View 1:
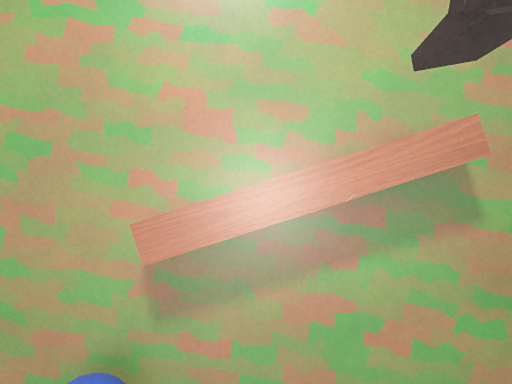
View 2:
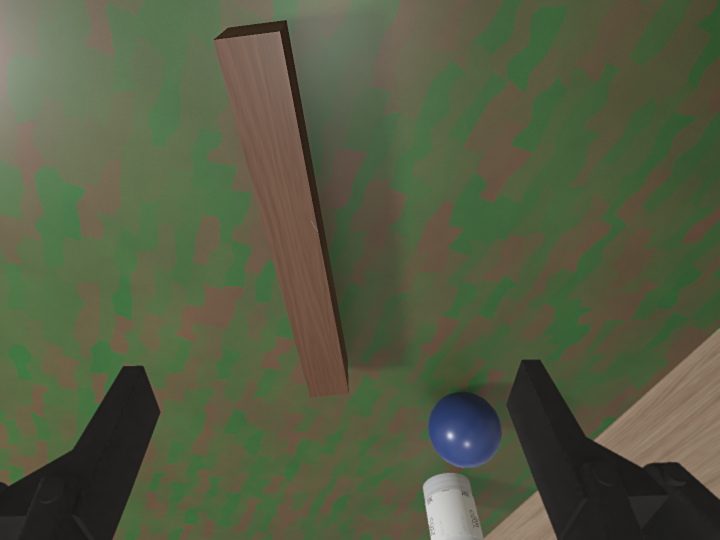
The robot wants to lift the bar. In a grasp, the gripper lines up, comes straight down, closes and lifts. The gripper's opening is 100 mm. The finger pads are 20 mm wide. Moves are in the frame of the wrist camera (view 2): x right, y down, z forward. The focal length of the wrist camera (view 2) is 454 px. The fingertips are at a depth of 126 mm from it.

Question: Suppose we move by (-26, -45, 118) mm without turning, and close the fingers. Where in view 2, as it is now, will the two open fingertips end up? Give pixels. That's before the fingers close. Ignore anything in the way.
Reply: (205, 246) and (393, 245)

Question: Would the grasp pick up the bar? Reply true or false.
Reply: true
